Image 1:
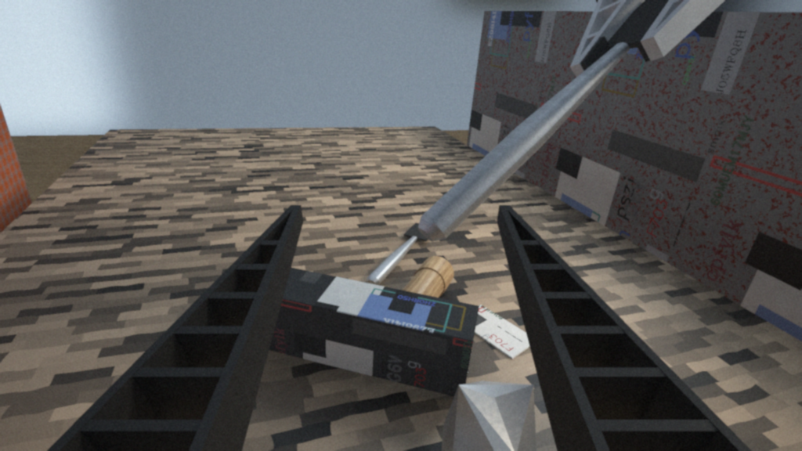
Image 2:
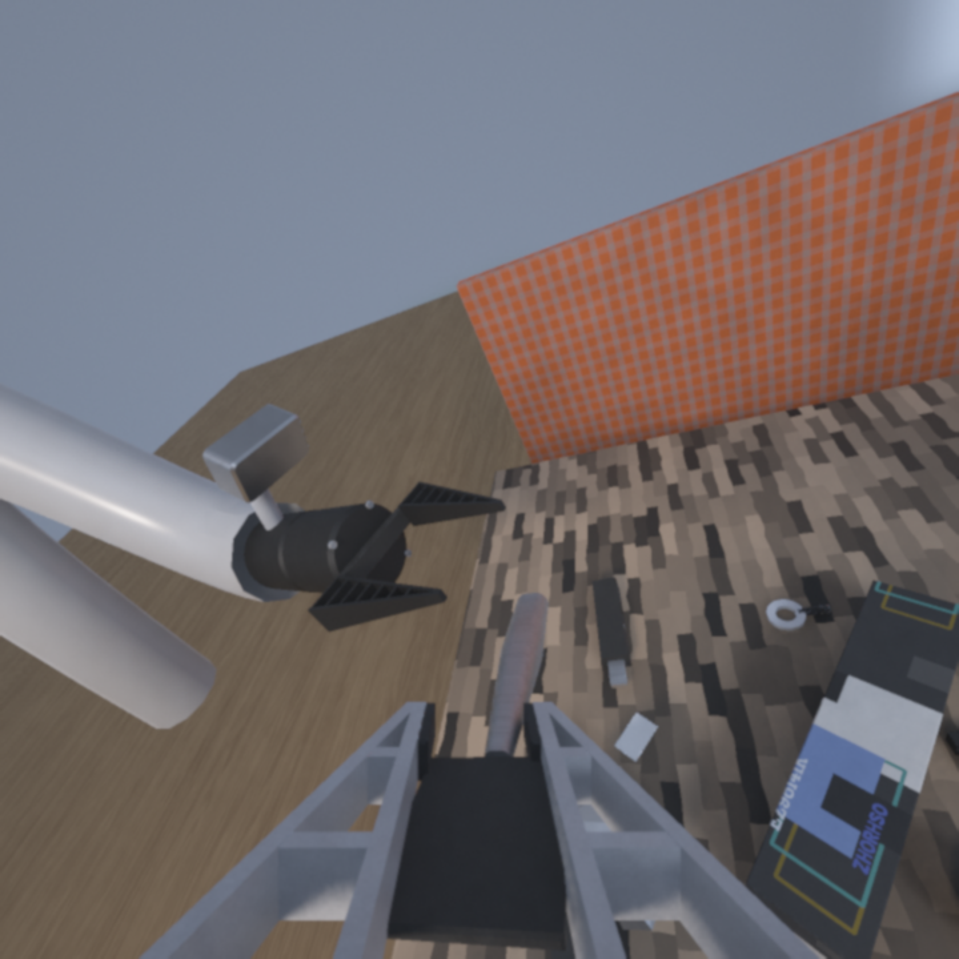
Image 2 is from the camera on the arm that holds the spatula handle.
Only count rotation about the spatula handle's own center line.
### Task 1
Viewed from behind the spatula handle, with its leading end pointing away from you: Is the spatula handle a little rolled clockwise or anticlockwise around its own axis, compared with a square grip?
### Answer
anticlockwise
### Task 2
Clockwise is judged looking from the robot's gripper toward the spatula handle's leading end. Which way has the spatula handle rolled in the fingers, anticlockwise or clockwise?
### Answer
anticlockwise
